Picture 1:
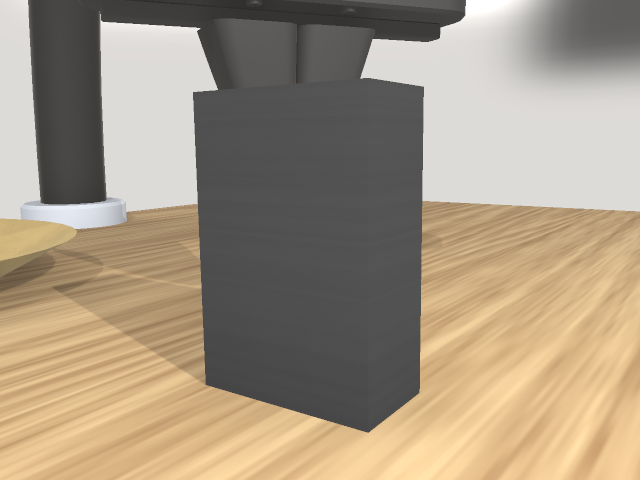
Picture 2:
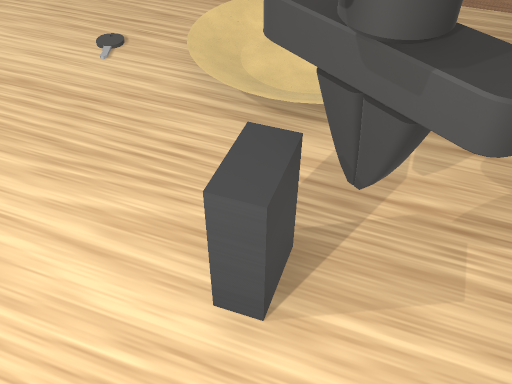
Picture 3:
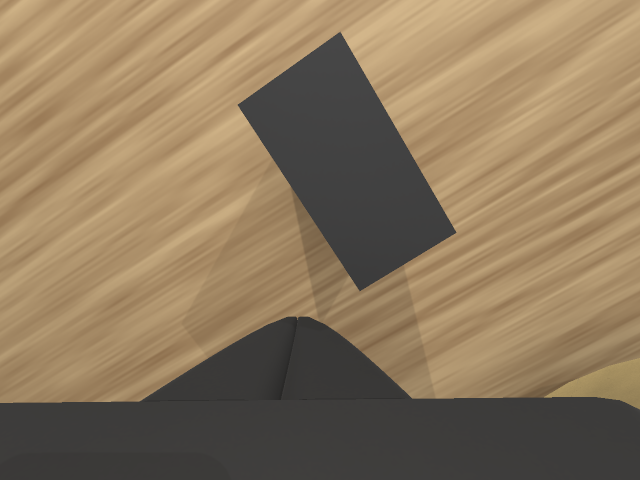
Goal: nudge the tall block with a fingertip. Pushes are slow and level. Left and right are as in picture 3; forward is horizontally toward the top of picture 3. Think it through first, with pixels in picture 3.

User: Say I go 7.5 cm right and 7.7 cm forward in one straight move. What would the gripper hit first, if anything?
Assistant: Path of the gripper's tip: (298, 331) to (518, 117)
Height above the table: 5.1 cm to 5.1 cm
After 2.5 cm, a finger hits the tall block at (361, 289).
Answer: The tall block
